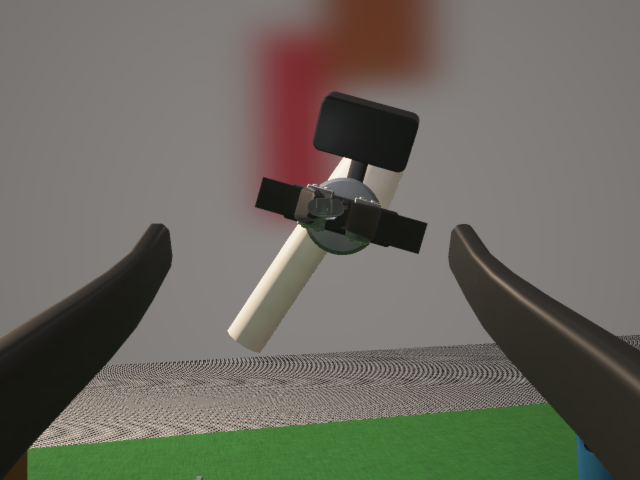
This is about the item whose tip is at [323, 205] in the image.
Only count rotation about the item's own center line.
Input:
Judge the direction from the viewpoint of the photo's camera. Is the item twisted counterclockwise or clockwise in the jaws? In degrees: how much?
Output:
17° counterclockwise
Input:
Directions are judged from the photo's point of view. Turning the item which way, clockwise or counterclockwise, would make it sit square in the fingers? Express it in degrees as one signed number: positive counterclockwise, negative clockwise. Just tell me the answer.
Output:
-17
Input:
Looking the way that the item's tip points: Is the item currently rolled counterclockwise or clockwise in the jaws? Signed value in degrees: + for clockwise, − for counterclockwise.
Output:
17
